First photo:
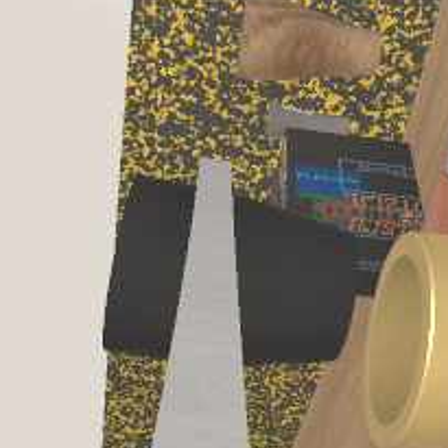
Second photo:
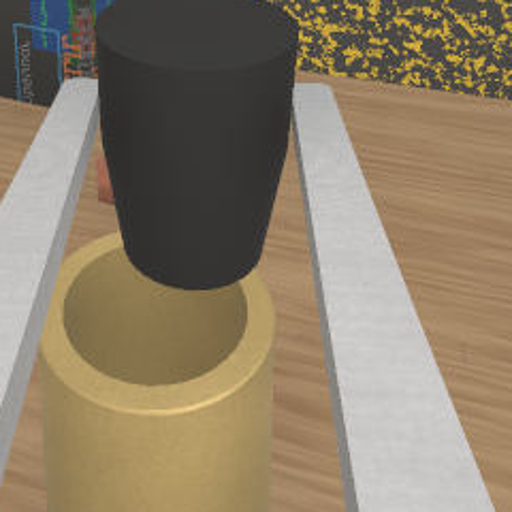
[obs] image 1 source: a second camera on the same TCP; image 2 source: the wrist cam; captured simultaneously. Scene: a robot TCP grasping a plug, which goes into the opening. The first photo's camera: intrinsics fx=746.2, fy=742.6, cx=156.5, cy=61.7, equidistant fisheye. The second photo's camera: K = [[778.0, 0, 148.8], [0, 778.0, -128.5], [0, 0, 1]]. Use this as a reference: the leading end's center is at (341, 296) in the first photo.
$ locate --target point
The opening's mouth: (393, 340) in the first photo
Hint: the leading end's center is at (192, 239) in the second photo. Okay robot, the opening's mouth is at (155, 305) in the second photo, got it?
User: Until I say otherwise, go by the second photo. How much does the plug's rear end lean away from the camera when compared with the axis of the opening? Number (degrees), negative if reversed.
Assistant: 1
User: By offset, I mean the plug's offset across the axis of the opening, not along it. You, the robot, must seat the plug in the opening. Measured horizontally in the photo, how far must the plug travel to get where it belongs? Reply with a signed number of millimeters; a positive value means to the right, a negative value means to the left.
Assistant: -5.9 mm
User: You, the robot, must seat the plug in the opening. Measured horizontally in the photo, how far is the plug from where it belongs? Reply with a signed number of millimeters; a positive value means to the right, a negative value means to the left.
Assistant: +5.9 mm
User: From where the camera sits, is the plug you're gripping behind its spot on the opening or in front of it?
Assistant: Behind
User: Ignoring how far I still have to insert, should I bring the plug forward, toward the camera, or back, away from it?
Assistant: I should bring it forward.
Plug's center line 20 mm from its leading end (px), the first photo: (220, 279)
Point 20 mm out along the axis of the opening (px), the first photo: (274, 328)
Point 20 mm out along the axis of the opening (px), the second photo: (153, 192)
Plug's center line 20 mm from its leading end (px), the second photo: (194, 122)
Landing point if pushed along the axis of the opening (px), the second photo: (192, 293)
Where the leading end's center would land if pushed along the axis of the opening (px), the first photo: (399, 302)
